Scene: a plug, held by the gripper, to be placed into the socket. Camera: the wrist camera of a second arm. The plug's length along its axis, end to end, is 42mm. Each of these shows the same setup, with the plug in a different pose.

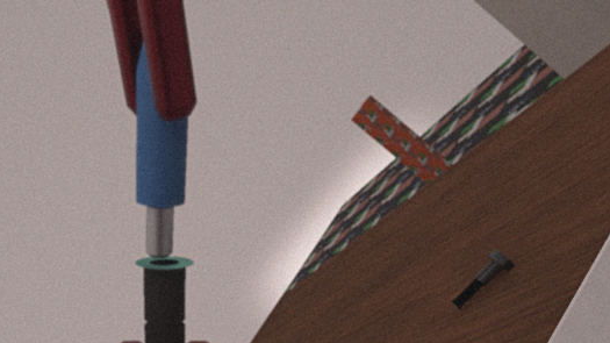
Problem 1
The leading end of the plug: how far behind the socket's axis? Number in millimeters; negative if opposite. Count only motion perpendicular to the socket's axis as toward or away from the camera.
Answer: -1
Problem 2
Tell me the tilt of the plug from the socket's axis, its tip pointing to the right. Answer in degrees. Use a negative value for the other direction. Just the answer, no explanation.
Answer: -2

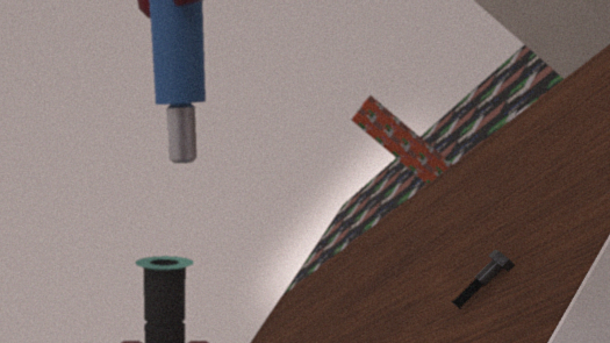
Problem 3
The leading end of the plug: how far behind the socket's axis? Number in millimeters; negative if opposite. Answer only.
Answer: 2
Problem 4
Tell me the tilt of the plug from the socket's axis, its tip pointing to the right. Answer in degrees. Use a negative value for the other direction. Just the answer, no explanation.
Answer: 3

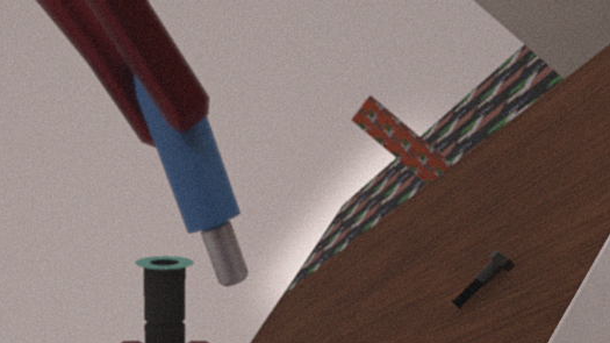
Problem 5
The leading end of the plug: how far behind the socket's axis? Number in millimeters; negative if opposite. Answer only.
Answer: -19
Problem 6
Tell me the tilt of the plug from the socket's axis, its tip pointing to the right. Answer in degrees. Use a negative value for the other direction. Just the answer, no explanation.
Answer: 21

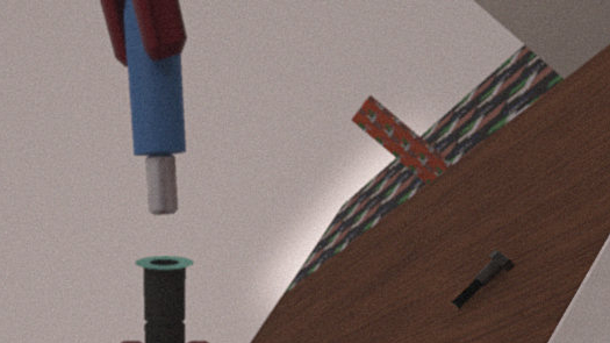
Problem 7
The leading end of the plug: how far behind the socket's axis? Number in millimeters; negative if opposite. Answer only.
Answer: -8
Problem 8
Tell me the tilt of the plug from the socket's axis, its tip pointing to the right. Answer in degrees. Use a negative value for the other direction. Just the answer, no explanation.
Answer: 3

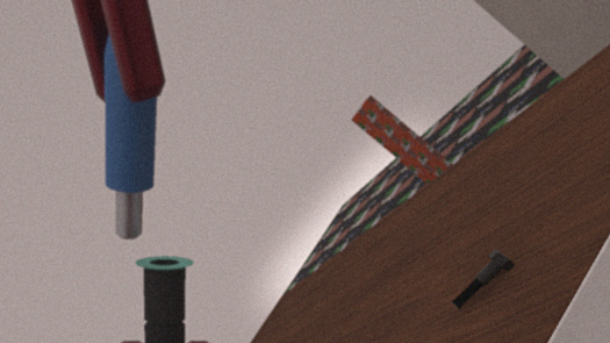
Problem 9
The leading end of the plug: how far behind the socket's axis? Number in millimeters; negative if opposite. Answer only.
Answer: 3
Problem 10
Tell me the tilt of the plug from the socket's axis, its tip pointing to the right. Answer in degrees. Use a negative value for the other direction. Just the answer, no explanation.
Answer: -3

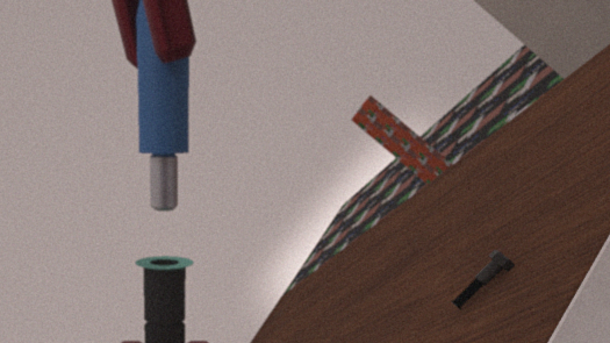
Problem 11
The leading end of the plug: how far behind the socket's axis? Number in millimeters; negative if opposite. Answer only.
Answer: 0
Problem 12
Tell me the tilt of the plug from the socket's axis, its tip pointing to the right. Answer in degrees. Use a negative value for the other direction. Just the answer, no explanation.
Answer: 0

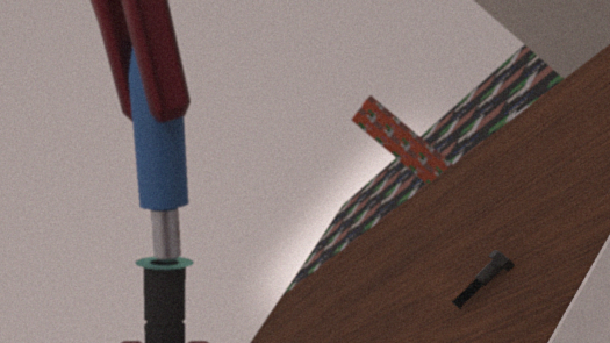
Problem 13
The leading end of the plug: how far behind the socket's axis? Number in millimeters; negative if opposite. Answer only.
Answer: -2
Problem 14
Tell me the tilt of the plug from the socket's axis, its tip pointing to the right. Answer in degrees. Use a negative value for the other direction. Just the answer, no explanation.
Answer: 4

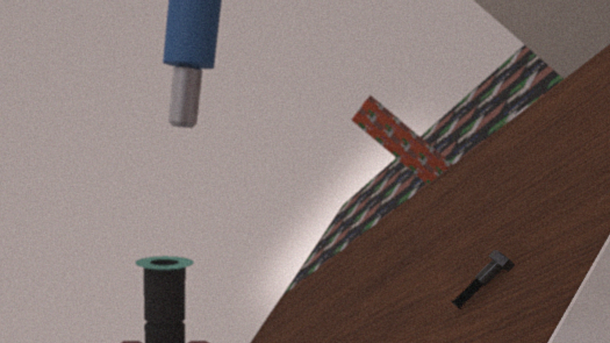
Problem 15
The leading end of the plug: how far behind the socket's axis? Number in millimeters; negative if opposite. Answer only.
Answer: 0
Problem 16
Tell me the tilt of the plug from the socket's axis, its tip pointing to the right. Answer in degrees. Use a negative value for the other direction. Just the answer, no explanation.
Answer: -6
